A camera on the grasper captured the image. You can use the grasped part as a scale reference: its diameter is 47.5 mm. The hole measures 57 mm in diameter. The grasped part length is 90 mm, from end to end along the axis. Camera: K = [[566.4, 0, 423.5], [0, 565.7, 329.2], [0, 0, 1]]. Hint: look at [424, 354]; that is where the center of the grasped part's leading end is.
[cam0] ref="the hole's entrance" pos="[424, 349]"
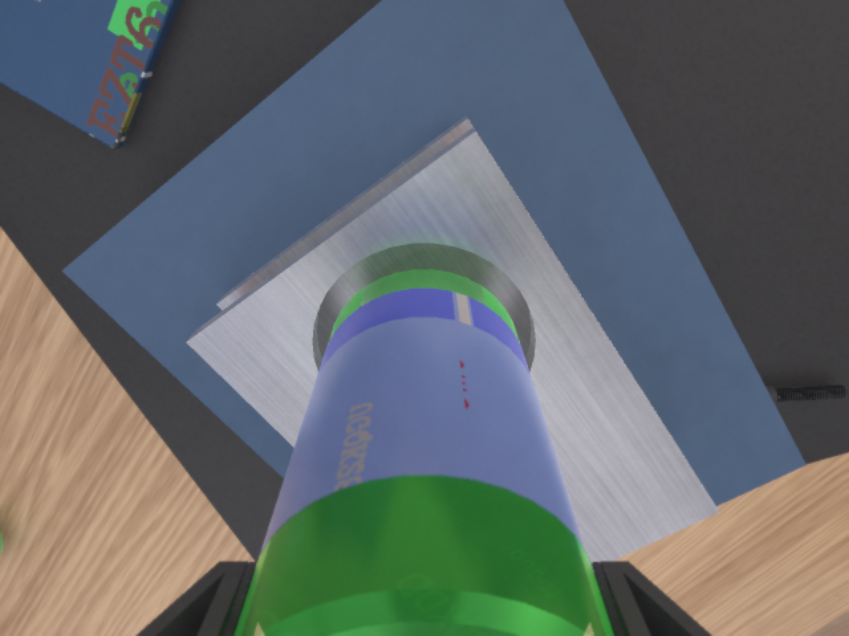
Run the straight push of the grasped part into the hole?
Yes. It's lined up and straight, so push it straight in.
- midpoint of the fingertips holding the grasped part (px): [424, 581]
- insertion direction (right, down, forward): [0.00, -0.45, 0.89]
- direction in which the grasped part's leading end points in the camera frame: [0.00, -0.45, 0.89]
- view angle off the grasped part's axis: 29°
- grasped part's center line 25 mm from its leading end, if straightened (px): [424, 412]
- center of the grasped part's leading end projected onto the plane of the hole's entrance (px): [424, 349]
